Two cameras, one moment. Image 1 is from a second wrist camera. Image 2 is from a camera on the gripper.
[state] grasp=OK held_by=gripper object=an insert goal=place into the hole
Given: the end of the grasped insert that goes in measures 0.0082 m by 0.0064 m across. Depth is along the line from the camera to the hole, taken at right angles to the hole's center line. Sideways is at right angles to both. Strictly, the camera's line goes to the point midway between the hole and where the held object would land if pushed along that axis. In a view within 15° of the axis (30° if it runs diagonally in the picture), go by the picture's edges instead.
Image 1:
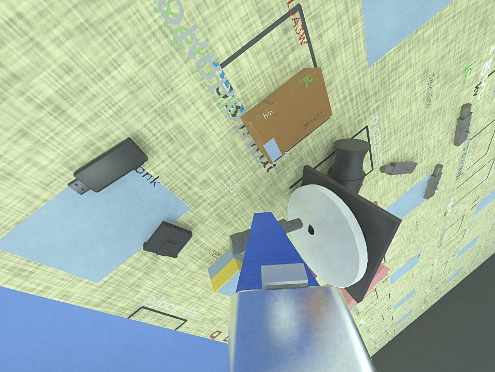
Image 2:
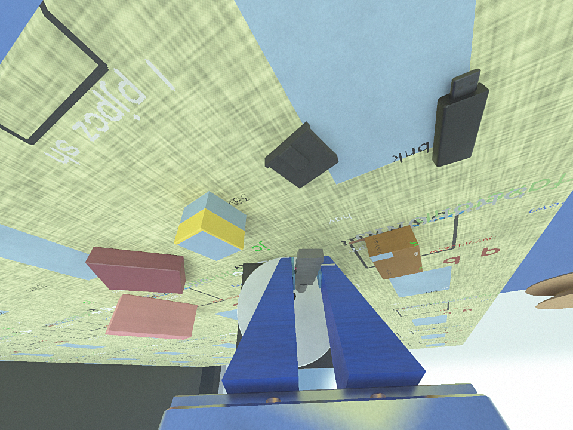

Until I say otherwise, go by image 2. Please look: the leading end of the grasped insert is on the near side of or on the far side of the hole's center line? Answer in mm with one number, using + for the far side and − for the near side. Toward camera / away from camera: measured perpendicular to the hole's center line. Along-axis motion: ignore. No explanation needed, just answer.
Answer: +4
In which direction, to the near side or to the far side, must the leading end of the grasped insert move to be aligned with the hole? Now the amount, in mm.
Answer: 4 mm to the near side
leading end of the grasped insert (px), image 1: [299, 223]
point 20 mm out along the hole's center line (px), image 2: [290, 287]
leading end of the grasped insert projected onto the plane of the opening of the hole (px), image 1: [309, 219]
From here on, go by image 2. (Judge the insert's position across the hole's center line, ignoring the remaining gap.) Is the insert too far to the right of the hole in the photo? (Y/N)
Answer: Y
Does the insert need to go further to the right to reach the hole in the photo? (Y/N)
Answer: N
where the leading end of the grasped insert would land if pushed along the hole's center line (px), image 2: [300, 291]
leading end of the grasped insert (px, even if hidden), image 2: [300, 287]
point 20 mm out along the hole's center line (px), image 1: [288, 237]
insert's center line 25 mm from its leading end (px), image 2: [304, 274]
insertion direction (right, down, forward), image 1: [0.92, -0.23, 0.32]
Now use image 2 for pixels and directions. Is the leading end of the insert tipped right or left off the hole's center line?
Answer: left
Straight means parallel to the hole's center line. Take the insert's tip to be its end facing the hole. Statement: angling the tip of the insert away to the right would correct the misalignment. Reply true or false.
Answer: true
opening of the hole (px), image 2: [290, 296]
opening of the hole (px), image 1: [310, 229]
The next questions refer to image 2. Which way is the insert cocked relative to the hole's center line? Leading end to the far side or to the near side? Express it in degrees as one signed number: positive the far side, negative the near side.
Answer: +1
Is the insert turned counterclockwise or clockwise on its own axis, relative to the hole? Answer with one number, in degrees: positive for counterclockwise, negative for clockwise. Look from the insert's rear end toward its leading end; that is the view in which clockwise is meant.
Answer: 0
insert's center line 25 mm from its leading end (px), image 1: [271, 232]
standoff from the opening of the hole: 9 mm
